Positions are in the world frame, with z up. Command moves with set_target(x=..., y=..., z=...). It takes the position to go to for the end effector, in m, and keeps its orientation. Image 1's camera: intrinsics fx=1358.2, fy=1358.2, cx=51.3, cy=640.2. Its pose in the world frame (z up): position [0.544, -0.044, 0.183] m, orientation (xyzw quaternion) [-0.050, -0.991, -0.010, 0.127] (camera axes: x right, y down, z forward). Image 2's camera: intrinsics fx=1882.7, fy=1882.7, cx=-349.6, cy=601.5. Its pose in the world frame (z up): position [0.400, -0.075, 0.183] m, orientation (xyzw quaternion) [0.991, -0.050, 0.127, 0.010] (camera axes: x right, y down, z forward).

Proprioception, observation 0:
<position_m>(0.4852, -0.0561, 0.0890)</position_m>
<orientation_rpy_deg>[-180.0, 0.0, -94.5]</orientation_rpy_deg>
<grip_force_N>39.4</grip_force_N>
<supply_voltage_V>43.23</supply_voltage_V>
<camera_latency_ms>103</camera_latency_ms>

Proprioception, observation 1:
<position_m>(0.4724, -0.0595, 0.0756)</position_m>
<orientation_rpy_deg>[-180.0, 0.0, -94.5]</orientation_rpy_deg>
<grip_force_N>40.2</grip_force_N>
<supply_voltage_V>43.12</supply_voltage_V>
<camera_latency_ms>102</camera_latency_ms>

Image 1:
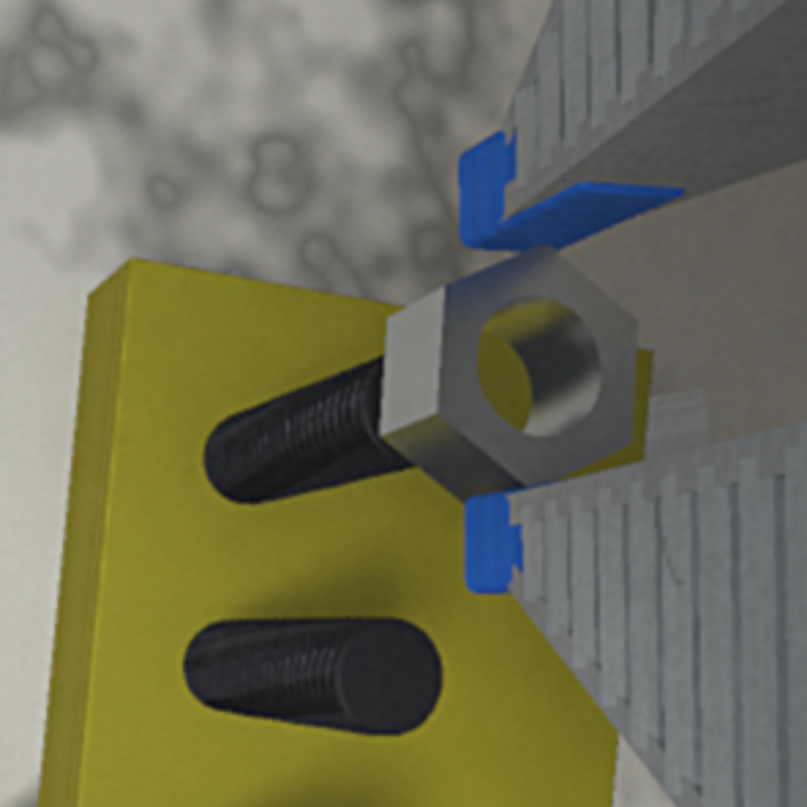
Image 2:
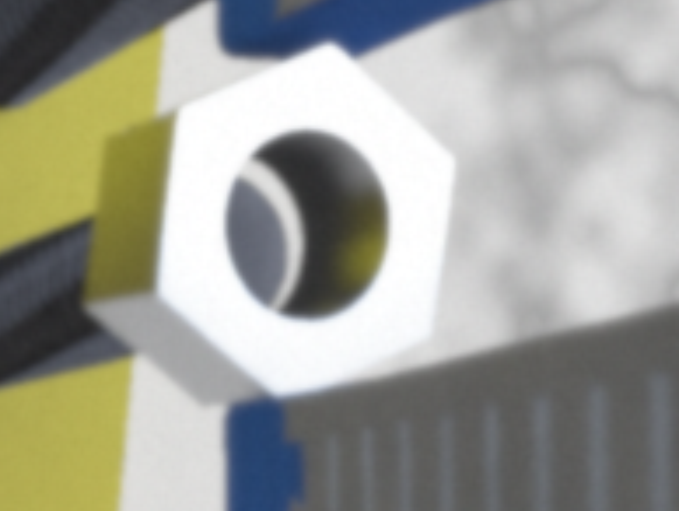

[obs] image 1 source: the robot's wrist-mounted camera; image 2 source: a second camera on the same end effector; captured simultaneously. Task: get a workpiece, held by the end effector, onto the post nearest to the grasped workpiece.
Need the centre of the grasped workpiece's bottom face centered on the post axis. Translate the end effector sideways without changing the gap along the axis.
set_target(x=0.4755, y=-0.0593, z=0.0756)
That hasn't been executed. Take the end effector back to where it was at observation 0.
set_target(x=0.4852, y=-0.0561, z=0.0890)
